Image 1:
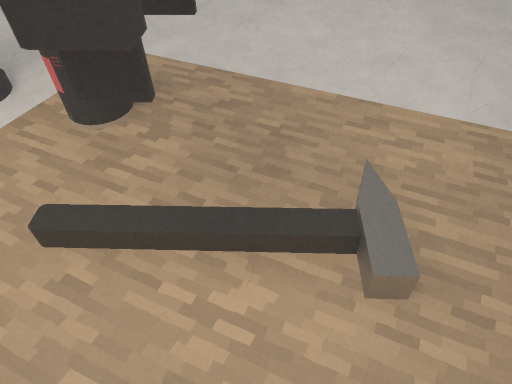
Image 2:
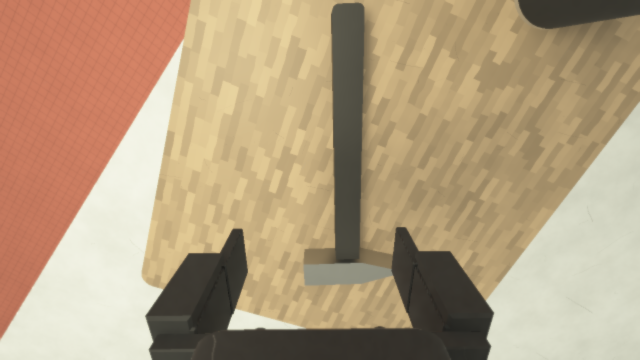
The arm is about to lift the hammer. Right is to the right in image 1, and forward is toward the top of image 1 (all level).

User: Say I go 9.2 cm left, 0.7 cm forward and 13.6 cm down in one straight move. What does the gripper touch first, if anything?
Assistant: Nothing
